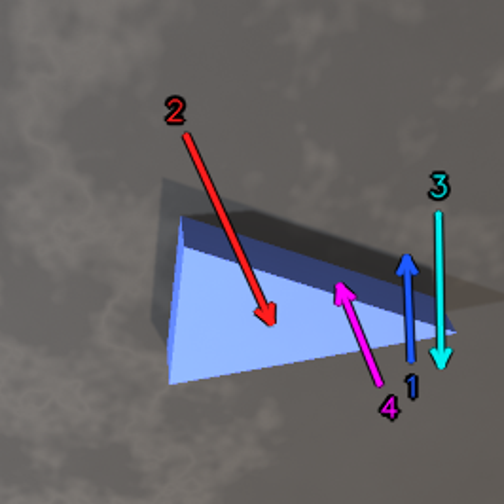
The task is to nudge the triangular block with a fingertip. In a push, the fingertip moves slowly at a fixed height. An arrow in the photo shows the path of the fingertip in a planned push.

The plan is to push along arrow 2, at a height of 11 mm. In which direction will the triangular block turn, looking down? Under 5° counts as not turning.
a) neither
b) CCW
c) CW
b
